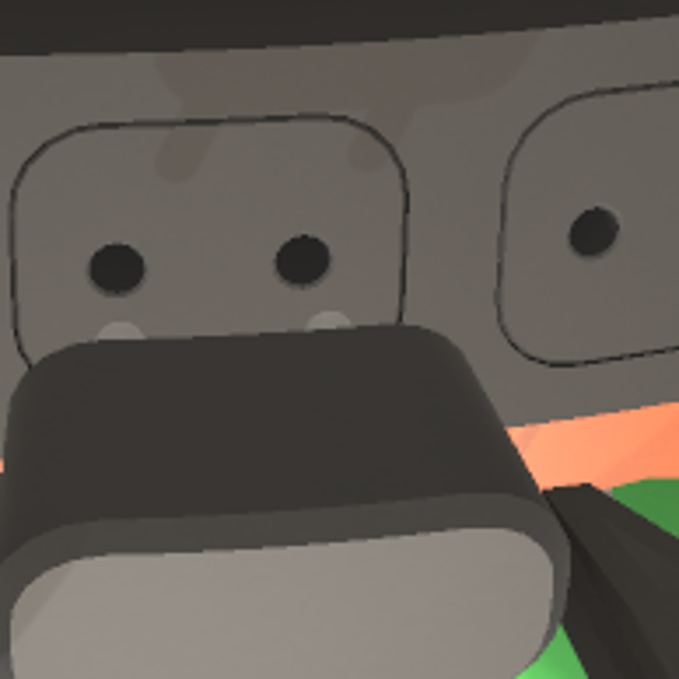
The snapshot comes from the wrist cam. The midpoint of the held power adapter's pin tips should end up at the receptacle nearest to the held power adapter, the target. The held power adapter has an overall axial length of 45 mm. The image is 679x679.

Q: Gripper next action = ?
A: It's lined up and straight, so push it straight in.
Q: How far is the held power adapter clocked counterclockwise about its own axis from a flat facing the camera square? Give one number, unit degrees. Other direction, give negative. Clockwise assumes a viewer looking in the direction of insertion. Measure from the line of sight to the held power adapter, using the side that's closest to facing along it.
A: -10
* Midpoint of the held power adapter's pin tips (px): [224, 335]
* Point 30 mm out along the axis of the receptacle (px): [239, 410]
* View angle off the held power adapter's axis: 27°
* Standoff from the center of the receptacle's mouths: 15.2 mm
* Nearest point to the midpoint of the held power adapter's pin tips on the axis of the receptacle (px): [224, 332]
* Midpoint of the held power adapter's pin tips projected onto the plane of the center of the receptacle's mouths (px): [210, 269]
